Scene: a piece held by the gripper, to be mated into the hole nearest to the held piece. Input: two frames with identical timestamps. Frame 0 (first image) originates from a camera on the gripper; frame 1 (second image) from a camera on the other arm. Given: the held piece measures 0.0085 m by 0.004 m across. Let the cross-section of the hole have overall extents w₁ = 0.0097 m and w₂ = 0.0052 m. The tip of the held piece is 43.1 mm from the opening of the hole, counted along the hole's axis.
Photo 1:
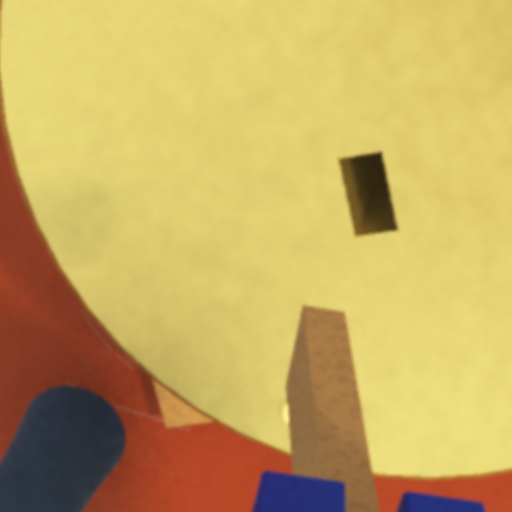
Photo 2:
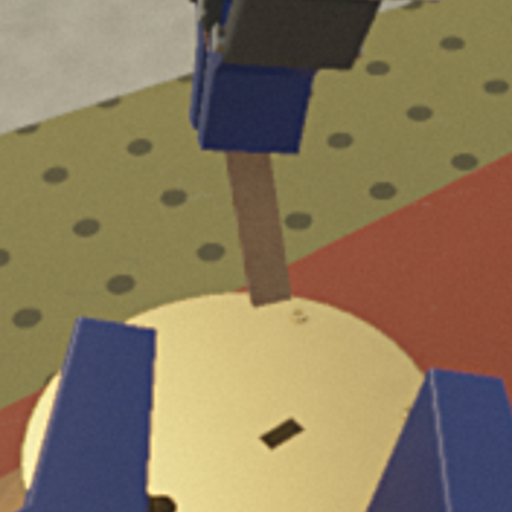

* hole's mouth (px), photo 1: (368, 195)
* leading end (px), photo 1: (314, 349)
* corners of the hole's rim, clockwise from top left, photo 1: (338, 159), (381, 152), (397, 231), (354, 237)
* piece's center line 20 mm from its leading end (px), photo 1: (327, 452)
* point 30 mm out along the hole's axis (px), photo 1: (332, 292)
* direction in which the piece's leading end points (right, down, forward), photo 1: [-0.08, -0.50, 0.86]
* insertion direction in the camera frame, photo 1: [0.13, -0.48, 0.87]
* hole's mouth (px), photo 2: (281, 433)
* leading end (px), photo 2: (270, 299)
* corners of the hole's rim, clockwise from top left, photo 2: (258, 437), (291, 416), (305, 429), (271, 450)
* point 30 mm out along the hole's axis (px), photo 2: (273, 343)
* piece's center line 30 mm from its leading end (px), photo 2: (250, 175)
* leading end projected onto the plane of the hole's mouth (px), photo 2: (282, 432)
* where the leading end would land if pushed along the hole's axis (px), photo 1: (369, 198)
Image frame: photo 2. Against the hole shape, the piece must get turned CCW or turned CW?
CCW
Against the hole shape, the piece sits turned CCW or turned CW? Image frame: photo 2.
CW
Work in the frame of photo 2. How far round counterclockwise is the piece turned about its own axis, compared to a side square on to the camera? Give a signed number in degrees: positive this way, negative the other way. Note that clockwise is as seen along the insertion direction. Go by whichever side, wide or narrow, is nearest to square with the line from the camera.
7.2
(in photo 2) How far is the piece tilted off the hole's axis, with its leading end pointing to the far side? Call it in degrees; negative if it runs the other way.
-11.3
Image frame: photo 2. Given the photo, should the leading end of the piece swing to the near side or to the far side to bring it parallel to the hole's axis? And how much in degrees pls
far side, 11.3 deg
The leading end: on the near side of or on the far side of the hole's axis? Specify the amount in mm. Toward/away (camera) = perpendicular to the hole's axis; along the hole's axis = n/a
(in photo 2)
0 mm
